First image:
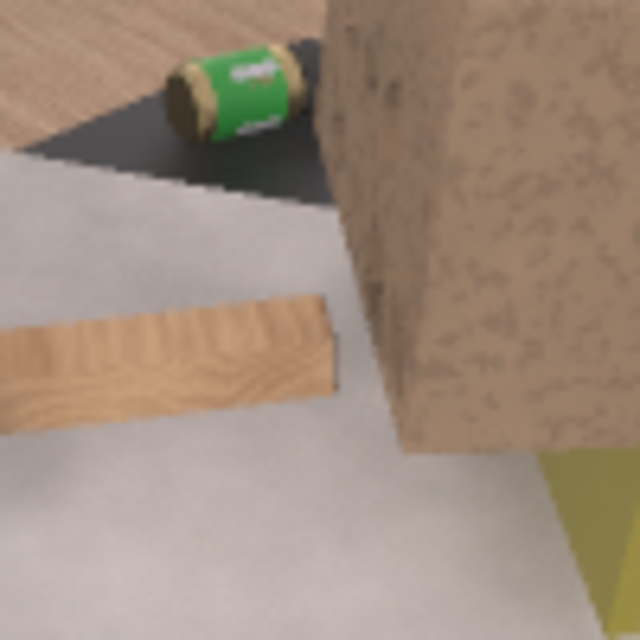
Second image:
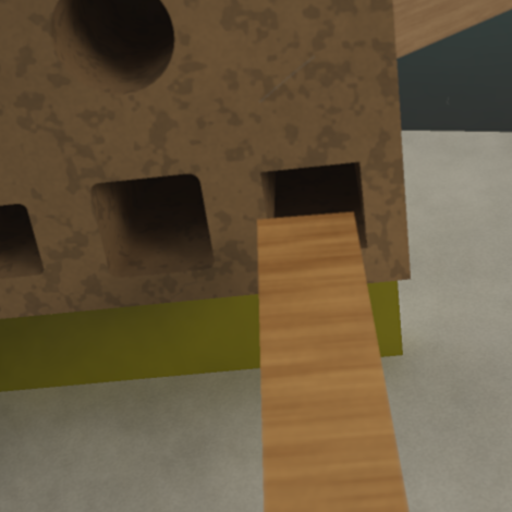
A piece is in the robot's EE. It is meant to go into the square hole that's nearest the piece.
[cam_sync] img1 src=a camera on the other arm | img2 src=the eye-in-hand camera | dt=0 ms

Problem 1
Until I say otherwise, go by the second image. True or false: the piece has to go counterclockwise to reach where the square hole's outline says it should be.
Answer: True.
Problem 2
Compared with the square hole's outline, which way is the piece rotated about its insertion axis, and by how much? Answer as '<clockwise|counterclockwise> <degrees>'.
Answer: clockwise 2.7
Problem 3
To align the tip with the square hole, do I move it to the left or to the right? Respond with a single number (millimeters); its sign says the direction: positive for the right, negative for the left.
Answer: 1.4
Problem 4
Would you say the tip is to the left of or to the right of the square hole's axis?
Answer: Left
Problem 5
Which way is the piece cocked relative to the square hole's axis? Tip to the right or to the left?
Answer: Left
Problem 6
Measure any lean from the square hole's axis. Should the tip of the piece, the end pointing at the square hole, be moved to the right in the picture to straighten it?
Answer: Yes
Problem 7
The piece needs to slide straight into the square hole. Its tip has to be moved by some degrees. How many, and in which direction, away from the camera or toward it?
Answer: 6.9 degrees, away from the camera.
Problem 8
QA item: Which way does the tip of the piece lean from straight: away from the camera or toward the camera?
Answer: The tip leans 6.9° toward the camera.
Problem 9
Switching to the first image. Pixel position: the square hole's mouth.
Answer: (397, 347)
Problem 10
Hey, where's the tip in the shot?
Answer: (331, 343)
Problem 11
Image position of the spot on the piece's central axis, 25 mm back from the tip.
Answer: (202, 359)
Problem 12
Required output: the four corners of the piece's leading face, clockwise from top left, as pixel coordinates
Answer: (324, 298), (335, 338), (337, 388), (326, 347)
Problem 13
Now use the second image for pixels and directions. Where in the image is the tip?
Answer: (307, 250)
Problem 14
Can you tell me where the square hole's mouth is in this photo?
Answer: (314, 210)
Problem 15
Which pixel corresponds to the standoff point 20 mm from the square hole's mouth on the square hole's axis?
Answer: (318, 275)
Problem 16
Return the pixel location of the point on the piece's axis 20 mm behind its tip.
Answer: (316, 342)
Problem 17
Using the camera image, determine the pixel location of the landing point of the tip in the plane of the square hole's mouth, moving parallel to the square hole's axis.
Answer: (306, 211)
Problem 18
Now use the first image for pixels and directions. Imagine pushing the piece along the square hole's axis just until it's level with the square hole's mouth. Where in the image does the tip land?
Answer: (396, 342)
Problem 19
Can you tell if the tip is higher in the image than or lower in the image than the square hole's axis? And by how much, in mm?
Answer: 0.9 mm higher
